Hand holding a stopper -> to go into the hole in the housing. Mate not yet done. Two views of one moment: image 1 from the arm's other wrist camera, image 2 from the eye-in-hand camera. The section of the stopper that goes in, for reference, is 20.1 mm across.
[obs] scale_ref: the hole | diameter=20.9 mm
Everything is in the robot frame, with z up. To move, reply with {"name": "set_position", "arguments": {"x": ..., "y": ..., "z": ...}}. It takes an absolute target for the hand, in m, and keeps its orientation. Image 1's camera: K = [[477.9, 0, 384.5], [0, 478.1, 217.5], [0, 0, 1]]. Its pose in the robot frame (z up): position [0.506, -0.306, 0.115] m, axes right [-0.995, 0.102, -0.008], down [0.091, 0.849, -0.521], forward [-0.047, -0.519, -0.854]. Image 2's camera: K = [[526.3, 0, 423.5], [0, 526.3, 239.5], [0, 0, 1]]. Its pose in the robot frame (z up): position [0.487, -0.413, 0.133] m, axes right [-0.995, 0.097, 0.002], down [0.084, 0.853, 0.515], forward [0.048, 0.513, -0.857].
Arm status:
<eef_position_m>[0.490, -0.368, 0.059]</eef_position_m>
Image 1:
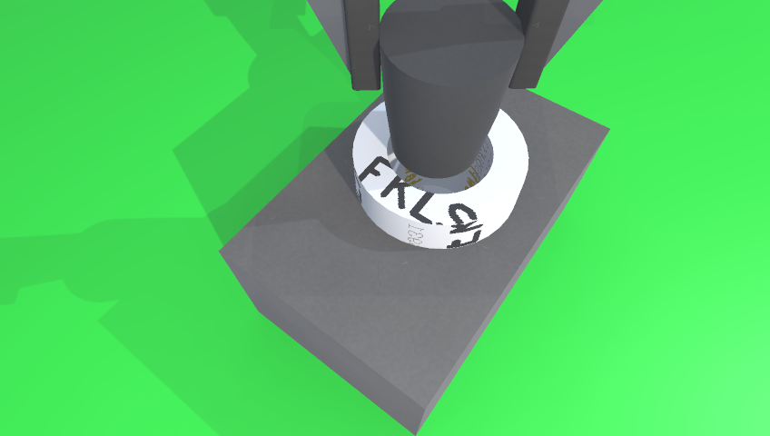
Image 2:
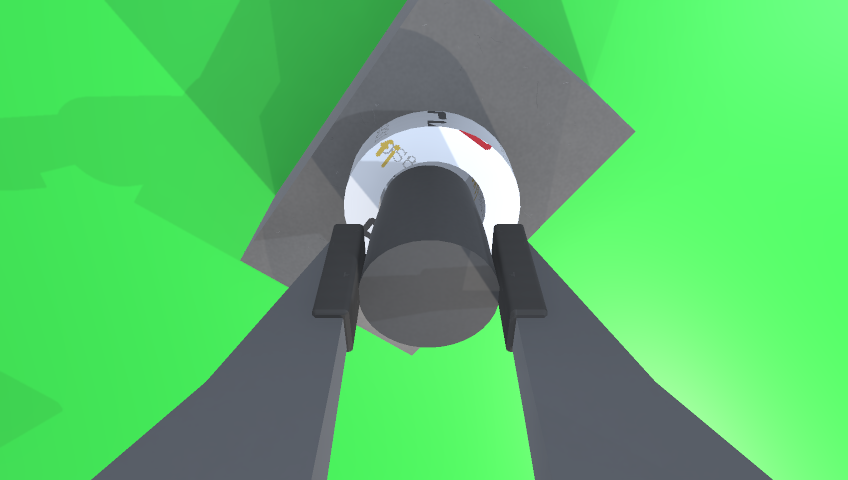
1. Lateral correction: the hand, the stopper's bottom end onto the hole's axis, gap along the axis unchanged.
{"name": "set_position", "arguments": {"x": 0.489, "y": -0.366, "z": 0.059}}

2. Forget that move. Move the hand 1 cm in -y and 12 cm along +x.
{"name": "set_position", "arguments": {"x": 0.610, "y": -0.378, "z": 0.059}}
